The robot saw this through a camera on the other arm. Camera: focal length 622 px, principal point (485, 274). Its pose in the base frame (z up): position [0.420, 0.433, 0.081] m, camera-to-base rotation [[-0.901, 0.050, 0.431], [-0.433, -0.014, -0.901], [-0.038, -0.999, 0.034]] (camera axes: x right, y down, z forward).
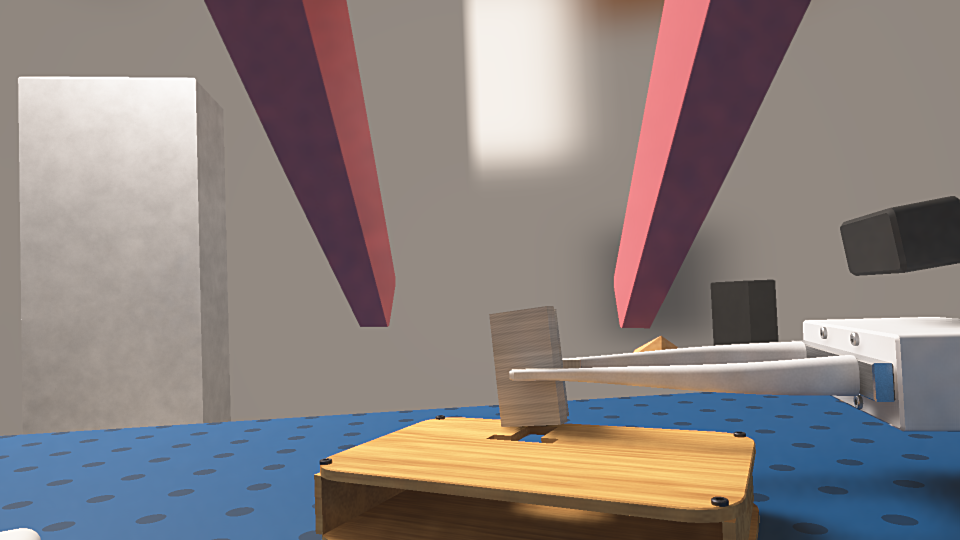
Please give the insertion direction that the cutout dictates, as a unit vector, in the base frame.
[0.00, 0.00, -1.00]

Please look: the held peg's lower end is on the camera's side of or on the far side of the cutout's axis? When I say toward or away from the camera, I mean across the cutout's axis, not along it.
Far side

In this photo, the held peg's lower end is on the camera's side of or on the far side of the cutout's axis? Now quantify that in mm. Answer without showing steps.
16.6 mm to the far side

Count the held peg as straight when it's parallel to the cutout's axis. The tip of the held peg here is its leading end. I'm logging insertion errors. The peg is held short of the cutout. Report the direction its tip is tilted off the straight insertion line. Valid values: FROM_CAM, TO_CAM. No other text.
TO_CAM

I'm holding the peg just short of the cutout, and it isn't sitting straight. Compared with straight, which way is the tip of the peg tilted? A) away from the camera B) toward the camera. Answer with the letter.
B

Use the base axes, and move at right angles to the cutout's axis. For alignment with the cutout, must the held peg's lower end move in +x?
No

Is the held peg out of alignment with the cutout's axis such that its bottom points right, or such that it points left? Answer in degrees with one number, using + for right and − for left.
4

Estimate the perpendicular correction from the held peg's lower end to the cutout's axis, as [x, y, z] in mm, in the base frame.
[-1.1, 17.3, 0.0]

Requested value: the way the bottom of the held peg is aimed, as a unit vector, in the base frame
[-0.10, 0.05, -0.99]

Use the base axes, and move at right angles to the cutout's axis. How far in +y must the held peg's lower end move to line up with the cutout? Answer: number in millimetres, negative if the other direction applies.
17.3
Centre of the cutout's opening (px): (531, 433)
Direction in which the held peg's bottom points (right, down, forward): [0.11, 0.99, -0.13]
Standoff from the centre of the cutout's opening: 1.4 mm
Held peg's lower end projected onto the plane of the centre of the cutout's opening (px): (544, 424)
